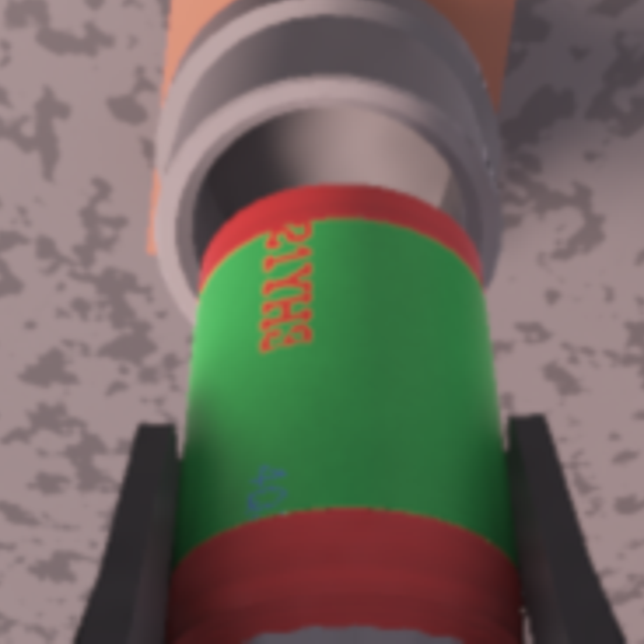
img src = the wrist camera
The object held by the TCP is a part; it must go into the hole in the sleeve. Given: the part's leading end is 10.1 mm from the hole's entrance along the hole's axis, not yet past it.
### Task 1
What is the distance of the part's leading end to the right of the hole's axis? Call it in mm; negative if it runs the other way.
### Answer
+1.0
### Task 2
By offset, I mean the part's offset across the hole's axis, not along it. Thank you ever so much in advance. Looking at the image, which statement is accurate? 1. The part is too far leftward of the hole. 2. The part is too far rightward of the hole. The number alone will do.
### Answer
2
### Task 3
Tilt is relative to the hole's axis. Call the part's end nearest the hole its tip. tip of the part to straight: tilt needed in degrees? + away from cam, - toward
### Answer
+17°
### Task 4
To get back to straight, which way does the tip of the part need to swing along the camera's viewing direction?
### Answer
Away from the camera
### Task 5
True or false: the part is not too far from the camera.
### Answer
True
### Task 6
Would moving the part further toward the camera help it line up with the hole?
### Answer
No
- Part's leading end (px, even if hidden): (341, 270)
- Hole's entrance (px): (328, 237)
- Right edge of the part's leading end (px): (455, 267)
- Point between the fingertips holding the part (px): (342, 454)
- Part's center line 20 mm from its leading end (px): (343, 452)
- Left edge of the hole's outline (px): (190, 238)
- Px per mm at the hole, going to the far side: 9.7
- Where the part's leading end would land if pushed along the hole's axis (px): (340, 220)
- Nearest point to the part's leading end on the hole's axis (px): (329, 288)
